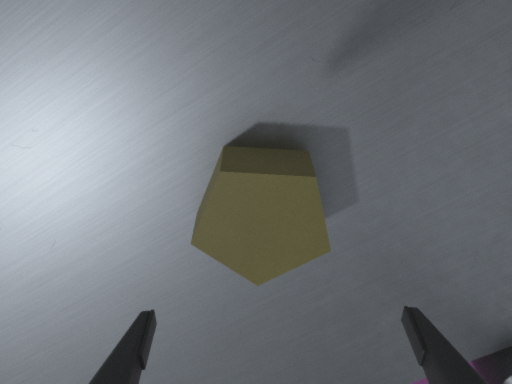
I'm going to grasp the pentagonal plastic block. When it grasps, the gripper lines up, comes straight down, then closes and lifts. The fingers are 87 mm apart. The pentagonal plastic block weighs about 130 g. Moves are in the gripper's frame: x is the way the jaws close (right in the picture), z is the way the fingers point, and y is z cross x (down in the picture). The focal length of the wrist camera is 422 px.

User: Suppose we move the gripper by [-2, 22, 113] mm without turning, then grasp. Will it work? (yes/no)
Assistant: yes

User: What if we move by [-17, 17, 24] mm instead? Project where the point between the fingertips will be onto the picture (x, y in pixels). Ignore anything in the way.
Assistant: [234, 301]

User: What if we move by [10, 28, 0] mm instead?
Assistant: [302, 366]

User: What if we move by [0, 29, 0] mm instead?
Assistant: [277, 368]
